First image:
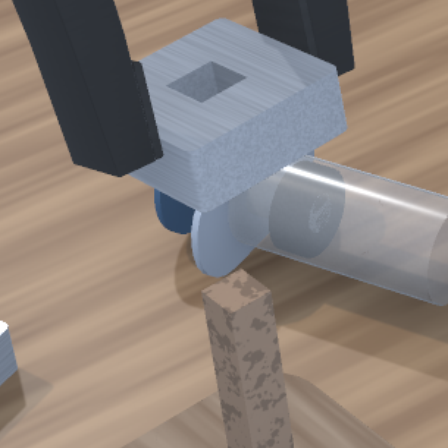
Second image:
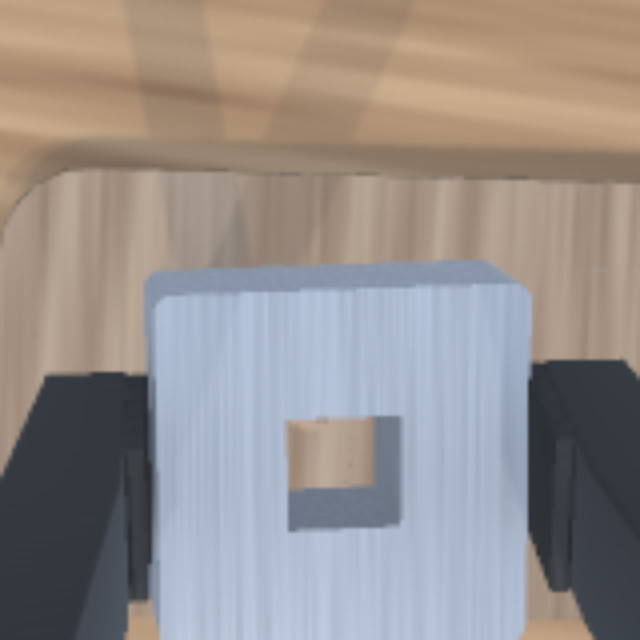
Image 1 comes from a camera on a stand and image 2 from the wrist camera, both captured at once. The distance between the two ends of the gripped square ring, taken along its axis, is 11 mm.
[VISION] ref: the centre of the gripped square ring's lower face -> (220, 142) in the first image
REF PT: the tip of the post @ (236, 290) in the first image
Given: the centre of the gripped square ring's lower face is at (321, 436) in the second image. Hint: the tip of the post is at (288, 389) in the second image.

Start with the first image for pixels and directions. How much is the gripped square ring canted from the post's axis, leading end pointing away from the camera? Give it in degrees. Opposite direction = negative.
-5

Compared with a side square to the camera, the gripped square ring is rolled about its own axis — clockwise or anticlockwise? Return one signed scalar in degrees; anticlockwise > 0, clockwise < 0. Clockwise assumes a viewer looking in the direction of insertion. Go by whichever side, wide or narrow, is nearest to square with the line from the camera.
32

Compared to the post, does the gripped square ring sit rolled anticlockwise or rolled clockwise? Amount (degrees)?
anticlockwise, 3°

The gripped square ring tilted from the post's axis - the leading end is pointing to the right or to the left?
right

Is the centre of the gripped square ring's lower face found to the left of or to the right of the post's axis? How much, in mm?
right, 1.1 mm

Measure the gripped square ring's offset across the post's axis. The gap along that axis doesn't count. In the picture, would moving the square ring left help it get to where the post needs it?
Yes

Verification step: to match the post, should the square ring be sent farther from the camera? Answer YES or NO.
NO

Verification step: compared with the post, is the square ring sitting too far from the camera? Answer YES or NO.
YES

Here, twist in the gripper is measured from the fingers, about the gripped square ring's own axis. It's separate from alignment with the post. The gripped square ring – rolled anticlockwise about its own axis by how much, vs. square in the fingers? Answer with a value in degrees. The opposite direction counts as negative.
-1
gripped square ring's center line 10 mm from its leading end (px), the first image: (207, 86)
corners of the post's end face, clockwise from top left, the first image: (201, 291), (241, 268), (271, 290), (230, 313)
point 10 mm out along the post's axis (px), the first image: (228, 242)
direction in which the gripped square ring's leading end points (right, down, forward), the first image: [0.12, 0.84, 0.53]
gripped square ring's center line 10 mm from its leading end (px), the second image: (342, 470)
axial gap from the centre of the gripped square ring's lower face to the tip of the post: 28.8 mm
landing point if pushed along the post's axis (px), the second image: (274, 389)
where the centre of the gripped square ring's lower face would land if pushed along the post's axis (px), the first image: (242, 286)
